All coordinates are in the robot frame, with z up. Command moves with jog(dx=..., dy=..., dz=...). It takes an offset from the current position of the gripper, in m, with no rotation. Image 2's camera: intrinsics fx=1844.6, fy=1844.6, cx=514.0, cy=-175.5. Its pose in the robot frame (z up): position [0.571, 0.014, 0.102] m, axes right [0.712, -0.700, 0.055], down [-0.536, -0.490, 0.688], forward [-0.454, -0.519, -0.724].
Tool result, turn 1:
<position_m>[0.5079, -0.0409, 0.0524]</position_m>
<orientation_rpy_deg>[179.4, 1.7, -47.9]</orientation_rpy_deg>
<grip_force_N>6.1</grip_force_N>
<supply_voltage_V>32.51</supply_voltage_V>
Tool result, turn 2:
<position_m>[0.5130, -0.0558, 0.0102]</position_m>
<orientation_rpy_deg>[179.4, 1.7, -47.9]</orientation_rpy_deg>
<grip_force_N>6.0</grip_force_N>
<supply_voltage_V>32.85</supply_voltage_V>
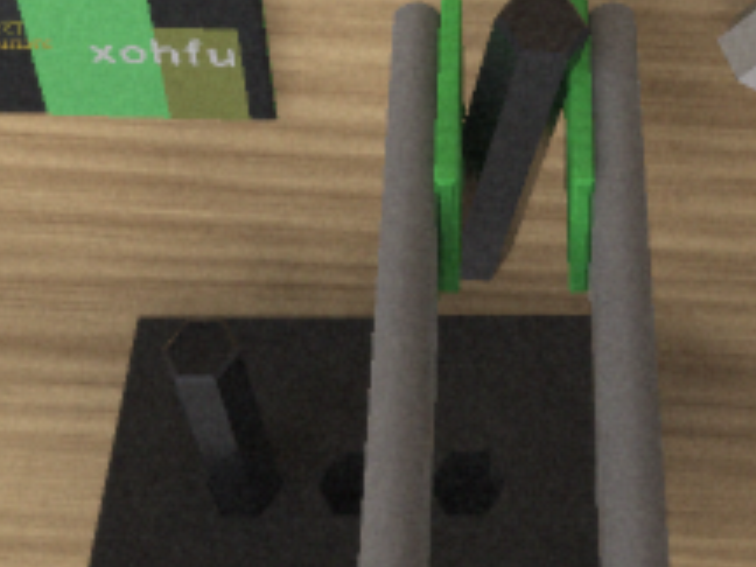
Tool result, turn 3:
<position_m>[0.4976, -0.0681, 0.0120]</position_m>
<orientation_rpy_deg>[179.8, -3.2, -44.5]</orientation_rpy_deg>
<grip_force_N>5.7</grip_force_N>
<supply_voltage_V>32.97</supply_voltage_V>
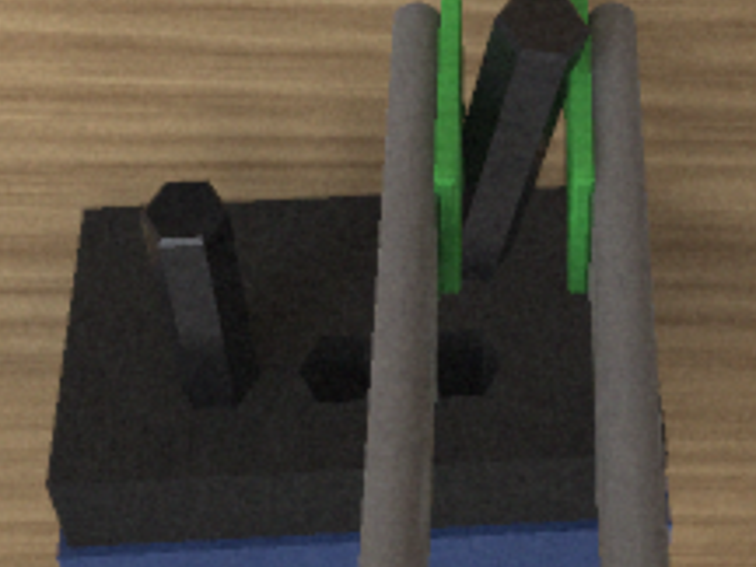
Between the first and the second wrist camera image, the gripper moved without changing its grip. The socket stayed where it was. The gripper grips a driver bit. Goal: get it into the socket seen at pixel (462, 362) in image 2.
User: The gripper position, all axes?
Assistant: [0.4976, -0.0681, 0.0120]
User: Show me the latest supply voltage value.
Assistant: 32.97 V
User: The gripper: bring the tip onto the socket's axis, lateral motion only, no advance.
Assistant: jog(dx=-0.0007, dy=0.0007, dz=0.0028)
